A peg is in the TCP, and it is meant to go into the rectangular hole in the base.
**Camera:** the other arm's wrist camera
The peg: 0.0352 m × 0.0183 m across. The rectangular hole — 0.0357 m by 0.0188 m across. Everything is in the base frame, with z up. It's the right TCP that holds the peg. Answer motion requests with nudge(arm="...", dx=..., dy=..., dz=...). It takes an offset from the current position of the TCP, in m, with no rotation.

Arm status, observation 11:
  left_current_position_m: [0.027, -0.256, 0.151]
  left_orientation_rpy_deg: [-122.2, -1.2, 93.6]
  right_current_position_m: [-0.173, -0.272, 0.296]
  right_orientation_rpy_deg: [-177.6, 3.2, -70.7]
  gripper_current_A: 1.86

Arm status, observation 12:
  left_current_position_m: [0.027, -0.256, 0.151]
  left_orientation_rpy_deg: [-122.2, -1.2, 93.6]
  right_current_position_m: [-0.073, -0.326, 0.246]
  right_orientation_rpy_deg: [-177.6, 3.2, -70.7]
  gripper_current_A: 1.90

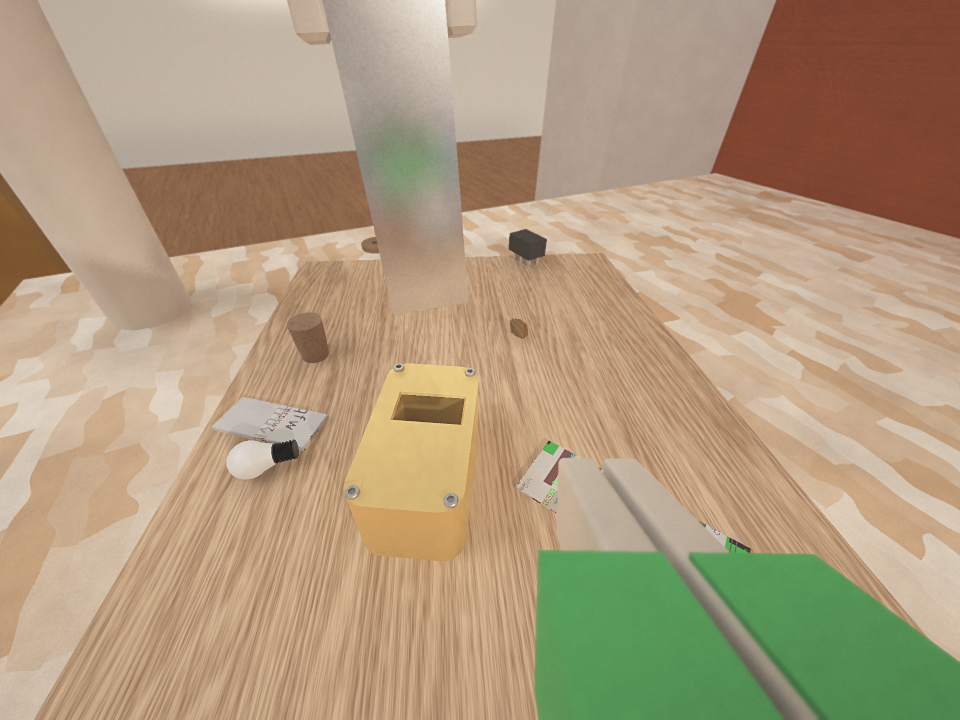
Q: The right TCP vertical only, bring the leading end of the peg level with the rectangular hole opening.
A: nudge(arm="right", dx=0.000, dy=0.000, dz=-0.055)

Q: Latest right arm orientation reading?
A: [-177.6, 3.2, -70.7]

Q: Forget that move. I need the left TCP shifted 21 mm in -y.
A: nudge(arm="left", dx=0.000, dy=-0.021, dz=0.000)
